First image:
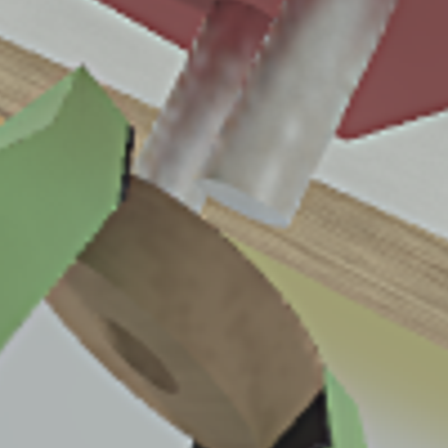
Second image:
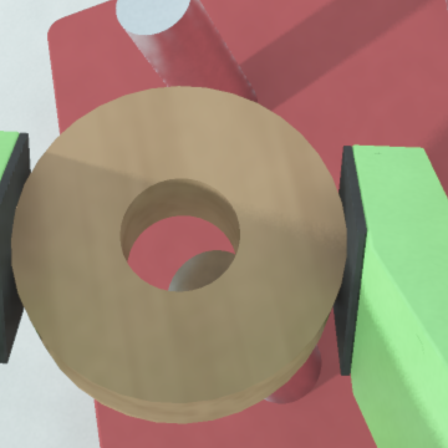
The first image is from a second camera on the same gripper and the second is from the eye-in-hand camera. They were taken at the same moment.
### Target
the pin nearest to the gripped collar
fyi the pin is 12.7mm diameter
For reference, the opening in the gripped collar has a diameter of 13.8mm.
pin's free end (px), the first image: (241, 203)
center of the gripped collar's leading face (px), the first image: (202, 284)
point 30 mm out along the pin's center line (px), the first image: (133, 424)
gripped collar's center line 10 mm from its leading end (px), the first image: (148, 342)
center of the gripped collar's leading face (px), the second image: (182, 267)
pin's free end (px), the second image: (211, 295)
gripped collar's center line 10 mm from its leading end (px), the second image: (180, 239)
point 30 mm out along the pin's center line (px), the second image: (124, 211)
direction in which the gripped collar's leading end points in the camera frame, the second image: [-0.04, 0.44, 0.90]
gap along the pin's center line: 0.011 m
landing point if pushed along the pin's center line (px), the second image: (210, 294)
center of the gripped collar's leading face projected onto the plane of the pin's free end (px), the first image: (242, 203)
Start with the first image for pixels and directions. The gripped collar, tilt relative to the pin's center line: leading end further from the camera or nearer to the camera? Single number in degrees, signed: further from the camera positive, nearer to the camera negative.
9.9
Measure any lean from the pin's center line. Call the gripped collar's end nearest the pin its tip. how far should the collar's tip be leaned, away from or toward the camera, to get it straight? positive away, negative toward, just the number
-9.9°
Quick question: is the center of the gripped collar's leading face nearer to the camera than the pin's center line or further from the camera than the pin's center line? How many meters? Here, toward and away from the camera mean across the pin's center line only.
0.000 m
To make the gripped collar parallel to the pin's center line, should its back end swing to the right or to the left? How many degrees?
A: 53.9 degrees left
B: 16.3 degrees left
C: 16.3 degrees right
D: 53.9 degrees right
C
